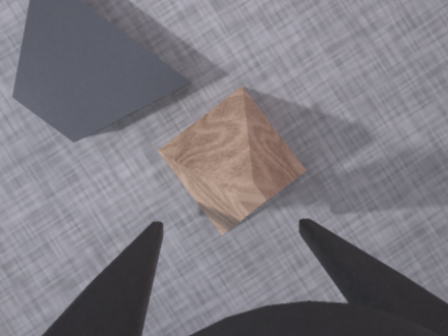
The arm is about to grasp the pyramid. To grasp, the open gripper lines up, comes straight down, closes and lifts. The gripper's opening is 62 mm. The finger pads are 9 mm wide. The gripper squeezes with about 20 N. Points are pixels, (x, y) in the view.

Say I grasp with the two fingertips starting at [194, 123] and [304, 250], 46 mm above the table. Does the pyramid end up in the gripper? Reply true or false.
true
